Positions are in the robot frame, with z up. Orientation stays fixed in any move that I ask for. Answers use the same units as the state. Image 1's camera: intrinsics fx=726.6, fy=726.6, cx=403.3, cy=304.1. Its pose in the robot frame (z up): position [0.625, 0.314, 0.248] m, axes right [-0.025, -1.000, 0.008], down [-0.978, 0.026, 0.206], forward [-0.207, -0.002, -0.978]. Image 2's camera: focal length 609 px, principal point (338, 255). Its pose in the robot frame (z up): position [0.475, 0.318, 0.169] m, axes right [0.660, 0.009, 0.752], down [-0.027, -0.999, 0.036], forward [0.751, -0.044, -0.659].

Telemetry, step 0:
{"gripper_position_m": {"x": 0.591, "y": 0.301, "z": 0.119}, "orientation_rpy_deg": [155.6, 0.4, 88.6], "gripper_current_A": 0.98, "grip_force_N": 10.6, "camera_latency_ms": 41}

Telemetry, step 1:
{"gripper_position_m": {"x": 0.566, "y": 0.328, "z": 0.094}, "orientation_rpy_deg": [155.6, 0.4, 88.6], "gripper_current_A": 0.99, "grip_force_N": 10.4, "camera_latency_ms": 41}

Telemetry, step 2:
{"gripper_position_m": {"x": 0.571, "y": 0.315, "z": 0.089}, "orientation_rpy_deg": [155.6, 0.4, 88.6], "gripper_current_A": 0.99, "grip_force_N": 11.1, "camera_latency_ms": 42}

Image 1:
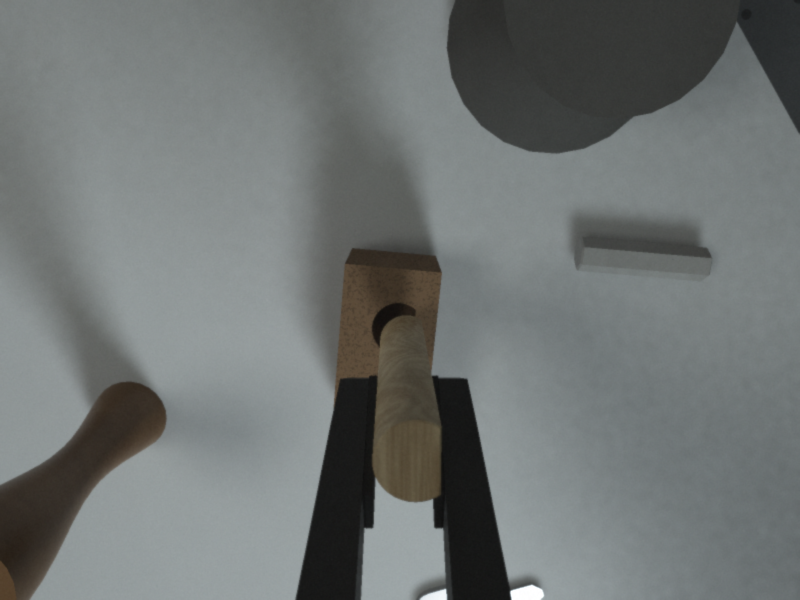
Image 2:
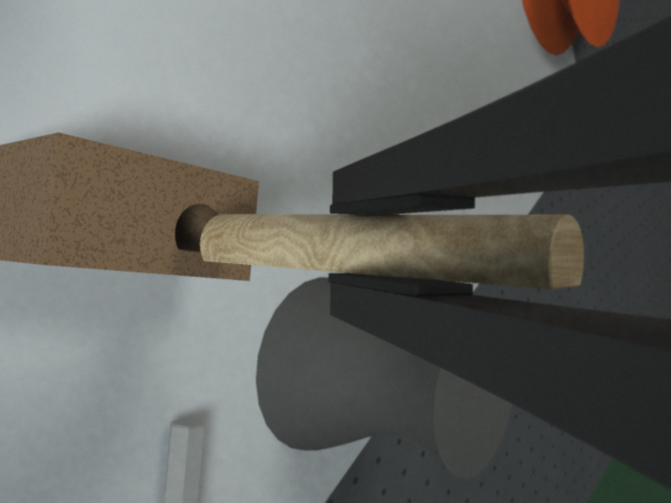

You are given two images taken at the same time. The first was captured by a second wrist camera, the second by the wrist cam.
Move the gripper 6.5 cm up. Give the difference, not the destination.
{"x": 0.000, "y": 0.000, "z": 0.065}
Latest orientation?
[155.6, 0.4, 88.6]
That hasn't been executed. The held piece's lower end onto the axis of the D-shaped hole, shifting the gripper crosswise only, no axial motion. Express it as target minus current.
{"x": 0.001, "y": 0.002, "z": 0.000}
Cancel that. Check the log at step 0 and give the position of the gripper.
{"x": 0.591, "y": 0.301, "z": 0.119}
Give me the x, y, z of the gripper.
{"x": 0.571, "y": 0.315, "z": 0.089}
